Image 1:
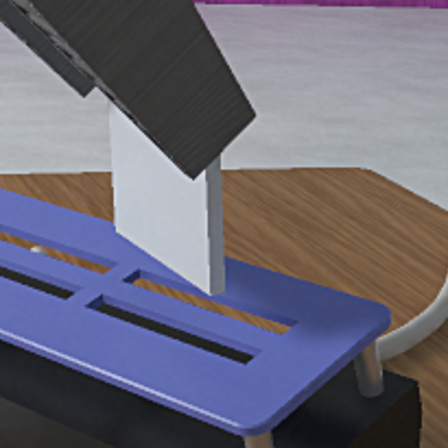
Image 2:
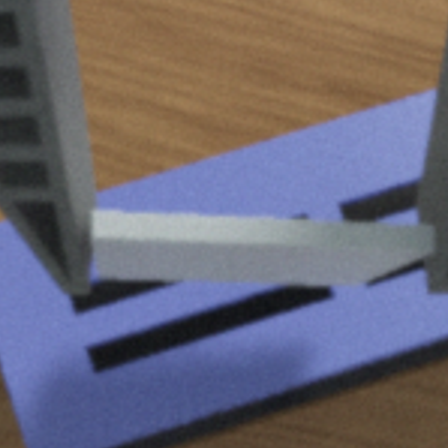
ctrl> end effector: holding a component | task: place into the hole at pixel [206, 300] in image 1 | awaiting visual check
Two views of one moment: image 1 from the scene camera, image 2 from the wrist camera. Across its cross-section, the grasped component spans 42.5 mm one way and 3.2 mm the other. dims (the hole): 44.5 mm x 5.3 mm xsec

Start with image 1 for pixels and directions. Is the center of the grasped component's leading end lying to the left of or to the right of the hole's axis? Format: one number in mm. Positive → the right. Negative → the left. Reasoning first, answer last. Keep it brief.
Leading end at (167, 260), hole at (206, 300)
Gap along the axis ≈ 10.6 mm
Pushed straight in, it lands at (177, 305)
Its miss has a component of 29.8 px to the left
Scale that way ≈ 4.99 px/mm
Offset = 29.8 / 4.99 = 6.0 mm
Answer: -6.0
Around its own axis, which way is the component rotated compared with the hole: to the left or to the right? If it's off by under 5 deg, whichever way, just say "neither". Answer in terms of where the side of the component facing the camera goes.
left
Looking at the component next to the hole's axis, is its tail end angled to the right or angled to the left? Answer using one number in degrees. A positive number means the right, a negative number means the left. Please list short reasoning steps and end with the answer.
Leading end at (167, 260)
20 mm back along its center line: (162, 164)
If it were straight, that would be at (148, 172)
The difference has a component of 16.1 px to the right
At about 5.18 px/mm, that's 16.1 / 5.18 = 3.1 mm
Its tail end leans asin(3.1 / 20) = 9° that way, so its leading end points to the left
Answer: +9
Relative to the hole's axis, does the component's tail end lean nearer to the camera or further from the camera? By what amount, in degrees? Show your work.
If it were straight, the component would be seen about 61° from end-on
It's seen about 69° from end-on
Its tail end leans 69 - 61 = 8° further from the camera, so its leading end points nearer to the camera
Answer: further, 8 deg
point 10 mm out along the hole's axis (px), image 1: (197, 257)
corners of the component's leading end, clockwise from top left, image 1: (115, 231), (129, 228), (225, 293), (210, 296)
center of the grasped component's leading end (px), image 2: (228, 272)
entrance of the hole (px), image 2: (211, 321)
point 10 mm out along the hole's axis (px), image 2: (212, 305)
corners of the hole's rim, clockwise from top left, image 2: (84, 346), (326, 269), (336, 297), (94, 374)
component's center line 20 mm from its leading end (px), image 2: (243, 256)
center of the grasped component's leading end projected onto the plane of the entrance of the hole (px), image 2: (226, 291)
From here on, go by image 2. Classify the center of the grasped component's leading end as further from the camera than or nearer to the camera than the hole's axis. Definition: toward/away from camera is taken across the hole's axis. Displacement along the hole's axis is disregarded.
further
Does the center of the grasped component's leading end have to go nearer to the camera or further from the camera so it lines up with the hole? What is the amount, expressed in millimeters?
nearer, 5.6 mm
